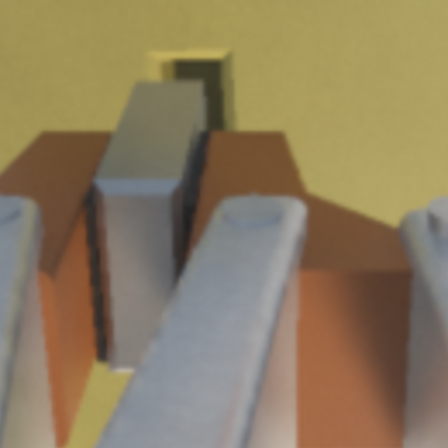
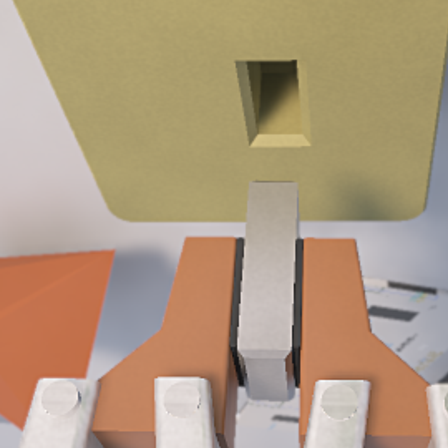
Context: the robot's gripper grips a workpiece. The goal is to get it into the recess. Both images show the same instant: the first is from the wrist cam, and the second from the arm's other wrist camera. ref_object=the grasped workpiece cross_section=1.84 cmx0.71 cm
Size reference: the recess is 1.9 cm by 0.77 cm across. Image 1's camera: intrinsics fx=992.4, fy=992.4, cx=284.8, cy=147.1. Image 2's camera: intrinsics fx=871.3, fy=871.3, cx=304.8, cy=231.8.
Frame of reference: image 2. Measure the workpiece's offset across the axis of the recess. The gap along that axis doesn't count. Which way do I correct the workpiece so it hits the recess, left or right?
left
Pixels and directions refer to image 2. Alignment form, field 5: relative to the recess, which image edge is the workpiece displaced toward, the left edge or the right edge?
Right edge
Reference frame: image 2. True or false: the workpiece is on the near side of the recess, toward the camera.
False
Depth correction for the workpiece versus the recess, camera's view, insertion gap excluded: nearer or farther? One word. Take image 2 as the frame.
nearer
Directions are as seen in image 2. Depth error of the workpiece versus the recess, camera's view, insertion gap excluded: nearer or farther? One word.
farther
